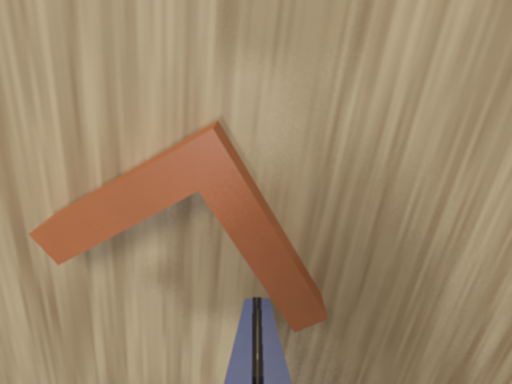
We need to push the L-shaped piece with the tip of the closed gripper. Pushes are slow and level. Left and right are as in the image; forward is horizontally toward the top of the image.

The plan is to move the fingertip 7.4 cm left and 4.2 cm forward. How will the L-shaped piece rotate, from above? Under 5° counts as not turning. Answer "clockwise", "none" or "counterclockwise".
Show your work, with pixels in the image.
The push goes from (256, 305) to (46, 214).
In the image, it goes mostly left.
The center of mass is at (203, 222).
The push's line passes below the center of mass.
Pushing left, below the center of mass, turns it clockwise.
Answer: clockwise
